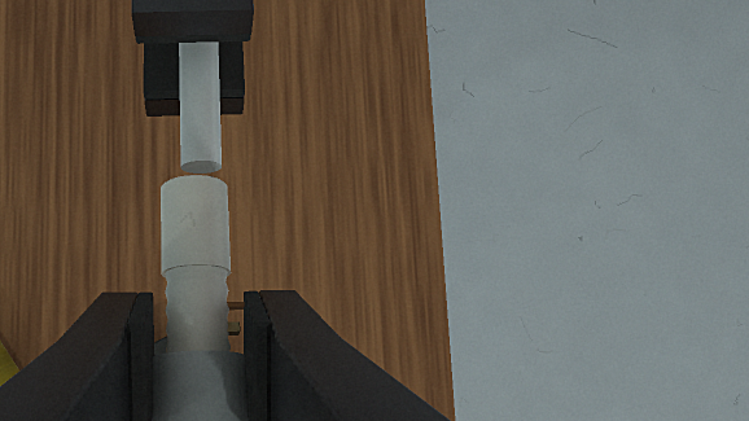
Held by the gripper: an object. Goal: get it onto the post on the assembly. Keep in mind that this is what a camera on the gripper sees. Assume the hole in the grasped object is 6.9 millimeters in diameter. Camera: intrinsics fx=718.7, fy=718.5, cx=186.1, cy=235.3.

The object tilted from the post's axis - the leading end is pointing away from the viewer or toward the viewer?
away
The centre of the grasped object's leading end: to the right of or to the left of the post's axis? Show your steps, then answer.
Leading end at (193, 187), post at (201, 167)
Gap along the axis ≈ 3.3 mm
Pushed straight on, it lands at (193, 167)
Its miss has a component of 7.7 px to the left
Scale that way ≈ 6.18 px/mm
Offset = 7.7 / 6.18 = 1.2 mm
Final answer: left
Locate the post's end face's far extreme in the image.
(201, 173)
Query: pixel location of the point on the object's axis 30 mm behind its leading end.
(199, 375)
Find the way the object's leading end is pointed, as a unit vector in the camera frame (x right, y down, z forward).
[-0.02, -0.95, 0.31]
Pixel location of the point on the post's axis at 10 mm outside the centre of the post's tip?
(202, 227)
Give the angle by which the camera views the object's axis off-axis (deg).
68 degrees
